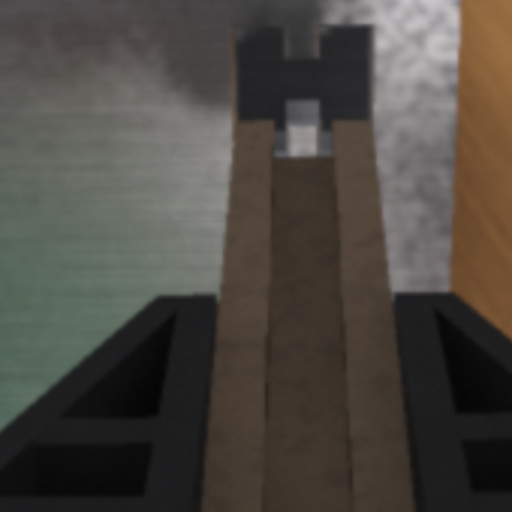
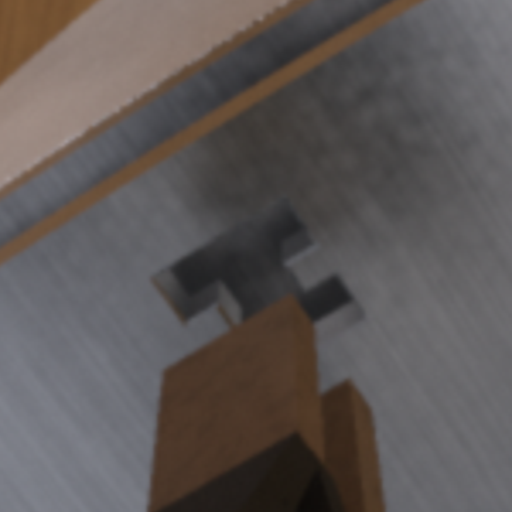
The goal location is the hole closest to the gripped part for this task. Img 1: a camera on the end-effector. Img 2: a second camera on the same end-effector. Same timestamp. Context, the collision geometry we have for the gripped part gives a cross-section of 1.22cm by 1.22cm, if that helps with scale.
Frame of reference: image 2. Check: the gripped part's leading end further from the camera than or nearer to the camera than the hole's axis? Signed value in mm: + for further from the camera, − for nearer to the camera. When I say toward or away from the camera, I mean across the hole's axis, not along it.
-0.5

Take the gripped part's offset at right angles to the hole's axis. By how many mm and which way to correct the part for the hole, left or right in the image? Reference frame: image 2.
0.6 mm left

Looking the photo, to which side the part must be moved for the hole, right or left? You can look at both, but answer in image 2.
Left

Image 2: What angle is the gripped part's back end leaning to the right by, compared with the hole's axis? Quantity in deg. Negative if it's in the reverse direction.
0
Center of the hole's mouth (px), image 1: (302, 91)
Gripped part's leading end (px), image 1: (304, 180)
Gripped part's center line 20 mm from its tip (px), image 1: (305, 290)
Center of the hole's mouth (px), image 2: (260, 299)
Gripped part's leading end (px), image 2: (268, 387)
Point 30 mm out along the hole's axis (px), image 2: (259, 455)
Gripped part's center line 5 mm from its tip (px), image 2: (268, 415)
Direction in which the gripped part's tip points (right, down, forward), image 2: [-0.01, -0.51, 0.86]
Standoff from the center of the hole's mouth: 19.3 mm
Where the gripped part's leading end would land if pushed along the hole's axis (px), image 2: (267, 294)
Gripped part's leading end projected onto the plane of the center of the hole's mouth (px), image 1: (303, 99)
